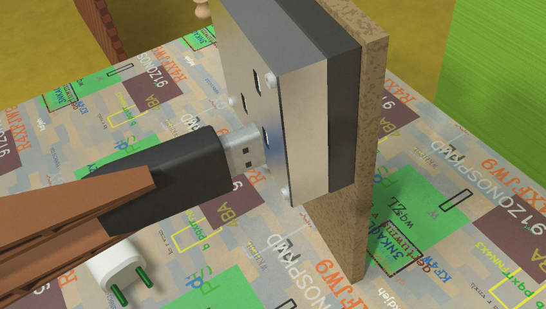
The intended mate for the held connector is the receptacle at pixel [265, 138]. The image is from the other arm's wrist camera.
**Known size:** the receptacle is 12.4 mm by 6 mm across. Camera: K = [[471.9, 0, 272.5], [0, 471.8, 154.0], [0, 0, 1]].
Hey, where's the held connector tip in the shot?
(260, 143)
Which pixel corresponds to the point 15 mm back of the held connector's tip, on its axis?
(206, 164)
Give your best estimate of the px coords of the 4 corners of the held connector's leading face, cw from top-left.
(253, 119), (262, 134), (267, 166), (258, 151)
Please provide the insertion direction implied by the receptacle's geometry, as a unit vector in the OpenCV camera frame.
[0.91, -0.36, 0.20]
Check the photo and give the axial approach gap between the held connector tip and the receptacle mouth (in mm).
21.8 mm
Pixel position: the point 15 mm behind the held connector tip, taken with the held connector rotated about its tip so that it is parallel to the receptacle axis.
(206, 164)
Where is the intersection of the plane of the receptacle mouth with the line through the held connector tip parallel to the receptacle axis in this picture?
(334, 114)
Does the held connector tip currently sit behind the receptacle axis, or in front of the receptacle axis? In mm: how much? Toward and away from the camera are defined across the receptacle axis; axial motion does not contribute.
Unclear from this view: probably between 103.0 mm in front and 93.0 mm in front. I'd look again from closer, or from another side.
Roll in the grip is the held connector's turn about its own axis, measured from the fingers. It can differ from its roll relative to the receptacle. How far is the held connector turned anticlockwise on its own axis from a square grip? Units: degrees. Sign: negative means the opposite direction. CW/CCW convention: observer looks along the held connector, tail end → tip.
22
